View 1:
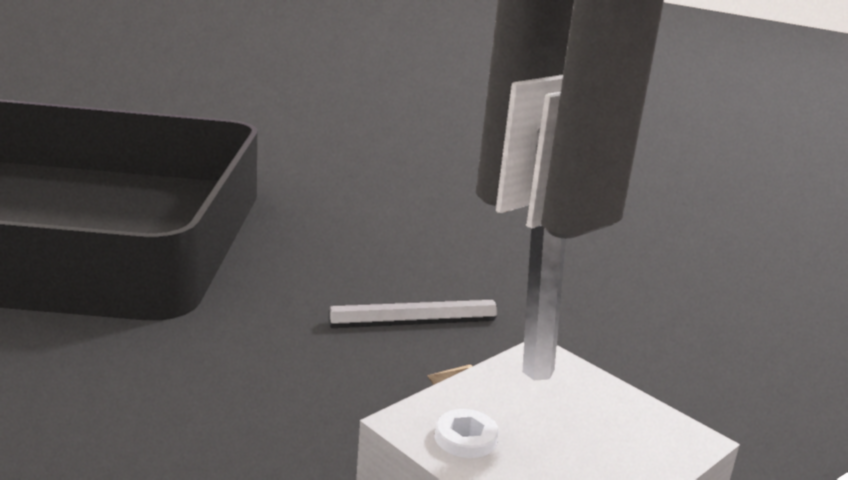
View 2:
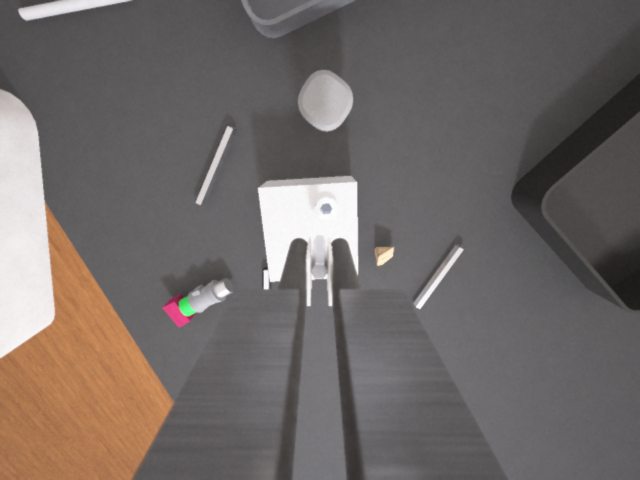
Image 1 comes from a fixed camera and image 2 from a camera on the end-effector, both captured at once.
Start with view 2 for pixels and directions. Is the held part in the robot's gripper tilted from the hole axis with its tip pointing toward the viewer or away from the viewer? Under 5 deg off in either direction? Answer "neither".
Away
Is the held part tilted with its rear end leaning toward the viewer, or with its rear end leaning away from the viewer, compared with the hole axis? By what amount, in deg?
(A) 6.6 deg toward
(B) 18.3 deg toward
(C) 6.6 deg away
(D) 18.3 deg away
A
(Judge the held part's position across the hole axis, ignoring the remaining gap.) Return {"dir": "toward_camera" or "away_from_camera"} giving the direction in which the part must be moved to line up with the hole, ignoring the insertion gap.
{"dir": "toward_camera"}
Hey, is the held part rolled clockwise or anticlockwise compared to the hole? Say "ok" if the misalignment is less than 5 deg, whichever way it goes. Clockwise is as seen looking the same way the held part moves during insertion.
Clockwise
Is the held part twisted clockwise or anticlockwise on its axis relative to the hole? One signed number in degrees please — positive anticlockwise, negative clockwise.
-6.9
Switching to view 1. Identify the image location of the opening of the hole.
(467, 426)
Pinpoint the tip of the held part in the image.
(538, 372)
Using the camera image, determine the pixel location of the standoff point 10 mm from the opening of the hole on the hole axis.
(471, 391)
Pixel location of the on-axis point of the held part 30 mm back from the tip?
(546, 265)
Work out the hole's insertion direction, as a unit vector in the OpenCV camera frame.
[-0.08, 0.91, 0.41]
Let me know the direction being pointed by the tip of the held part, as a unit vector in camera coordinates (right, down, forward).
[0.00, 0.88, 0.48]
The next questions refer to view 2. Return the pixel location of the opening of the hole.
(326, 208)
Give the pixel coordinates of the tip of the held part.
(319, 240)
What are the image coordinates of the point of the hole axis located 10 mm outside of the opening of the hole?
(326, 212)
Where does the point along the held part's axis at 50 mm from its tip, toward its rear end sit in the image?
(319, 262)
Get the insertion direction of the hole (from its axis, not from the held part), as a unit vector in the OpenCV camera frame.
[0.01, -0.35, 0.94]
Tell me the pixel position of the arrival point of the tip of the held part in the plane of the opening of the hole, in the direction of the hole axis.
(319, 234)
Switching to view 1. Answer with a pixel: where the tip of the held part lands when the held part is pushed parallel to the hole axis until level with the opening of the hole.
(532, 410)
